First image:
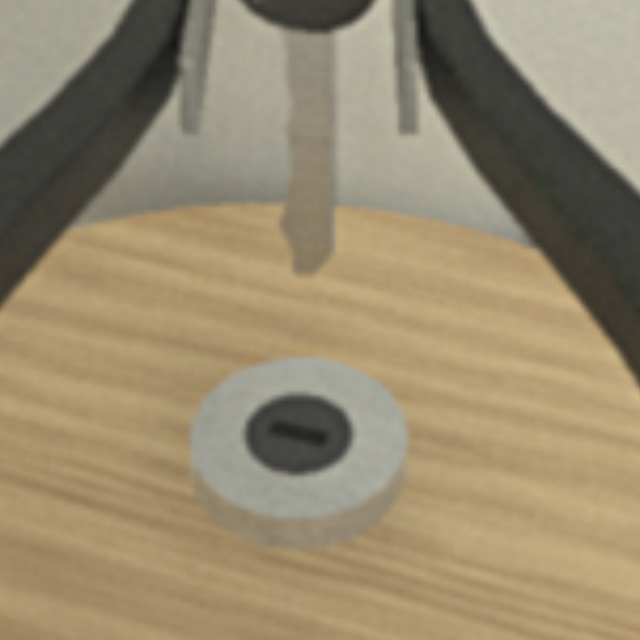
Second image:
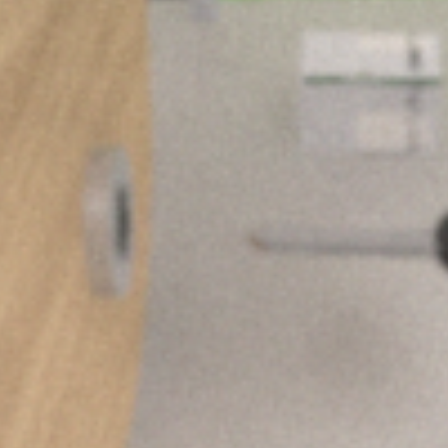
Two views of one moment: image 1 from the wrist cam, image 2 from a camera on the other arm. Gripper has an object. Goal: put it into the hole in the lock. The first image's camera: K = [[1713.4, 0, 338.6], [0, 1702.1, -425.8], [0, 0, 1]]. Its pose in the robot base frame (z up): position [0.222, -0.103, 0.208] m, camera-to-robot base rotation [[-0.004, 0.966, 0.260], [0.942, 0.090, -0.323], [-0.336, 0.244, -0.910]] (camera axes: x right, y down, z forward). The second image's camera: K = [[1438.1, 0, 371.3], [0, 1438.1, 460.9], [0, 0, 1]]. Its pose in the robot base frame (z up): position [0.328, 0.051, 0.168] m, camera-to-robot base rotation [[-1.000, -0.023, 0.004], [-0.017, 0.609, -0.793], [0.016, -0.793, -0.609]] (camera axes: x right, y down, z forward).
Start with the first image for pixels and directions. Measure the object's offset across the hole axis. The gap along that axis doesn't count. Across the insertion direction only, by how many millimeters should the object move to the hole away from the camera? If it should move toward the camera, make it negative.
-2 mm
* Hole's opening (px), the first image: (298, 433)
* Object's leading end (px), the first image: (304, 270)
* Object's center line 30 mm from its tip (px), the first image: (304, 34)
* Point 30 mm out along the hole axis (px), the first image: (297, 211)
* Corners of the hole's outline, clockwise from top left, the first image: (274, 418), (331, 433), (323, 448), (266, 432)
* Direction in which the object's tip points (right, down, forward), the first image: [-0.01, 0.97, 0.24]
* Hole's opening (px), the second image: (122, 222)
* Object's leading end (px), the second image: (249, 234)
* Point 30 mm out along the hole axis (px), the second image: (301, 226)
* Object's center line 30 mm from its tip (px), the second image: (427, 241)
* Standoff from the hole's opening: 21 mm
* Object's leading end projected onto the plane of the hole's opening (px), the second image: (123, 232)
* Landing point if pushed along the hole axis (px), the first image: (305, 423)

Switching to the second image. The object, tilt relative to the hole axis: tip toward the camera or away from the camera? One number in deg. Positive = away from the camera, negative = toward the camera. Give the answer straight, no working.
-1

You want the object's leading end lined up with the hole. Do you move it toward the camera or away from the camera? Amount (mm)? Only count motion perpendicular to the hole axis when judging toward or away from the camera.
Toward, 1 mm
